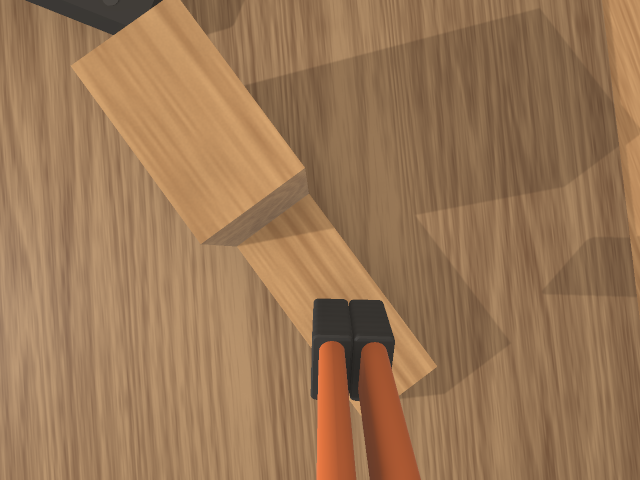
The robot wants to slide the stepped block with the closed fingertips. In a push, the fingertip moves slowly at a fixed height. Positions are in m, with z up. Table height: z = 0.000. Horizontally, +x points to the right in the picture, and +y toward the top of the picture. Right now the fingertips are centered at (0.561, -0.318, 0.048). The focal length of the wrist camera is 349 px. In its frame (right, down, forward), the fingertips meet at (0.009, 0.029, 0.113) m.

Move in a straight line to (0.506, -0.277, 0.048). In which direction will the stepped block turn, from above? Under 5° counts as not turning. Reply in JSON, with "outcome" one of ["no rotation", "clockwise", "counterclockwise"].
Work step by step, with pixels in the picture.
The push goes from (346, 328) to (177, 202).
In the picture, it goes mostly left.
The center of mass is at (253, 195). Projected to the push's height, it's at (240, 183).
The push's line passes below the center of mass.
Pushing left, below the center of mass, turns it clockwise.
Answer: {"outcome": "clockwise"}
